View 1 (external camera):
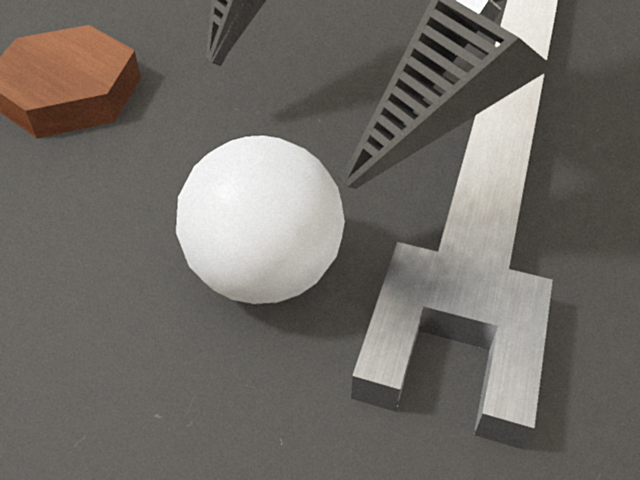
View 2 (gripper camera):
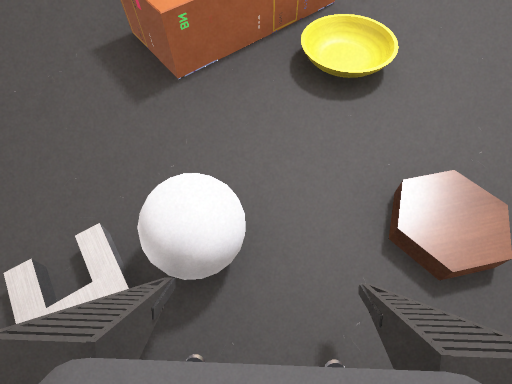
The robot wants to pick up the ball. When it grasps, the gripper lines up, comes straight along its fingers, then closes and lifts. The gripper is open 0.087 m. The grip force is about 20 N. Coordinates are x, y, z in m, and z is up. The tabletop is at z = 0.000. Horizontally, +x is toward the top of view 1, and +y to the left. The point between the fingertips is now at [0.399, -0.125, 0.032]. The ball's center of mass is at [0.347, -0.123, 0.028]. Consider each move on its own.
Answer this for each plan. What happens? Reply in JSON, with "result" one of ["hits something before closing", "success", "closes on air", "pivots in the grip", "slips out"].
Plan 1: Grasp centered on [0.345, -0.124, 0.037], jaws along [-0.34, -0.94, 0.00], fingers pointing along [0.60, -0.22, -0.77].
{"result": "success"}
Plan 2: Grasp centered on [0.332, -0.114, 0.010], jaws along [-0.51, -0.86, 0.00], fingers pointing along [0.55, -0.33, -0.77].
{"result": "hits something before closing"}
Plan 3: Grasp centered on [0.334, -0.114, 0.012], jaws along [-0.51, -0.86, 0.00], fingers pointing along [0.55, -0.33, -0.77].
{"result": "slips out"}
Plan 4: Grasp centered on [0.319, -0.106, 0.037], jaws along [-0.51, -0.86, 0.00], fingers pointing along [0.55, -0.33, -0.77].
{"result": "closes on air"}
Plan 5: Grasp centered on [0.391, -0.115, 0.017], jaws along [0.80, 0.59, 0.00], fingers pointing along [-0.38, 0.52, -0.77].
{"result": "hits something before closing"}
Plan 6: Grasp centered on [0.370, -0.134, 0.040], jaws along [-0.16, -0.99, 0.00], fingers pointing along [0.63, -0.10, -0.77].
{"result": "slips out"}
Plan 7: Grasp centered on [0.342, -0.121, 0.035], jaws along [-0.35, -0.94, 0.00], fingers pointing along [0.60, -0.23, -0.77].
{"result": "success"}
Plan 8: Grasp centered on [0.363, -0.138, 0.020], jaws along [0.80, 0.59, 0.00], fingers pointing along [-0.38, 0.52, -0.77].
{"result": "slips out"}
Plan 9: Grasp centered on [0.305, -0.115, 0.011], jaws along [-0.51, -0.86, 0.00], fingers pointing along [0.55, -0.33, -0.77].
{"result": "closes on air"}
